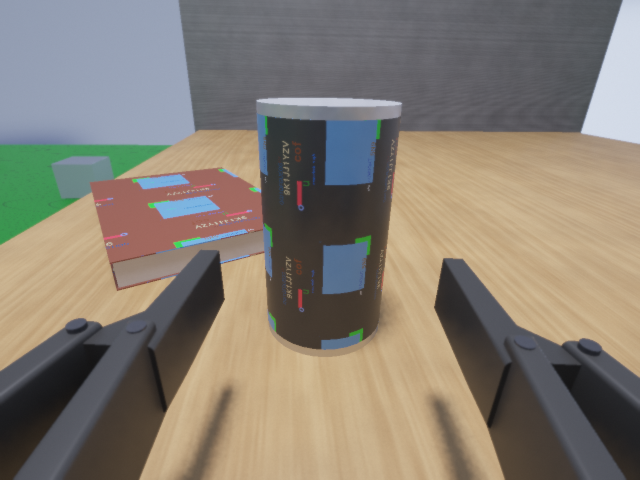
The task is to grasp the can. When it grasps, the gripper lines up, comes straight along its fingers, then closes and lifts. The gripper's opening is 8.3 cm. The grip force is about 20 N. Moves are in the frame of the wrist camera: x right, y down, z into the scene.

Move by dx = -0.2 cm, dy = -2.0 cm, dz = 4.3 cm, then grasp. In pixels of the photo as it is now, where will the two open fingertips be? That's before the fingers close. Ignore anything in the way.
(241, 228) and (405, 233)

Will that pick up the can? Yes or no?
Yes
